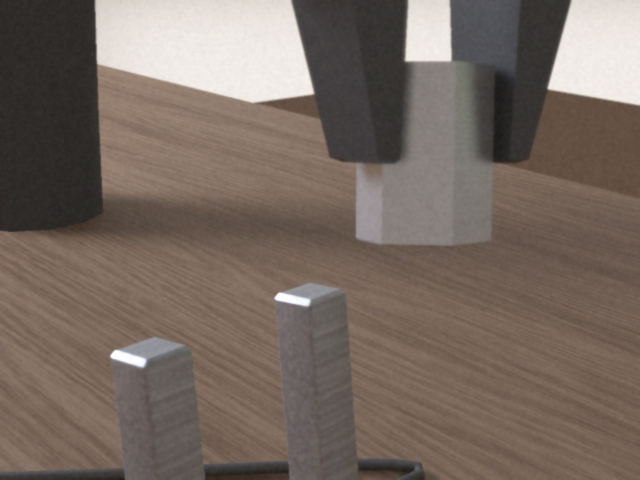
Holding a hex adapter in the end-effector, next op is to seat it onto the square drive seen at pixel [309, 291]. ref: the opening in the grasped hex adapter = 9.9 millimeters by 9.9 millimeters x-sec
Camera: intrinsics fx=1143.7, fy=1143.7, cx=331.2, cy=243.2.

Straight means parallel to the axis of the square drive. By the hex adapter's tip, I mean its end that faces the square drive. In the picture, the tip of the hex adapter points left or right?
left
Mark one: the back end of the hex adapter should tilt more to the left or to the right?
left
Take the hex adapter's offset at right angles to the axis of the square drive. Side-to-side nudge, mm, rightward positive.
-19.7 mm
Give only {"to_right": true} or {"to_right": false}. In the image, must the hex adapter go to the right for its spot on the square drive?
{"to_right": false}
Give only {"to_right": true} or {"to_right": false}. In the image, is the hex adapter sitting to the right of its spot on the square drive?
{"to_right": true}
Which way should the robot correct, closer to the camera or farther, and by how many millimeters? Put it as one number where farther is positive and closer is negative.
+18.5 mm
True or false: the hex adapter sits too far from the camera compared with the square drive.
False
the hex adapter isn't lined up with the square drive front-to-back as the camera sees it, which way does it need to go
back, away from the camera
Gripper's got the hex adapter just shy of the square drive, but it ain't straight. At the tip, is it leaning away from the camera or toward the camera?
Toward
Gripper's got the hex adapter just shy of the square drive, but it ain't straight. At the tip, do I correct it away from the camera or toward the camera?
Away
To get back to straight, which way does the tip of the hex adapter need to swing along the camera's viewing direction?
Away from the camera
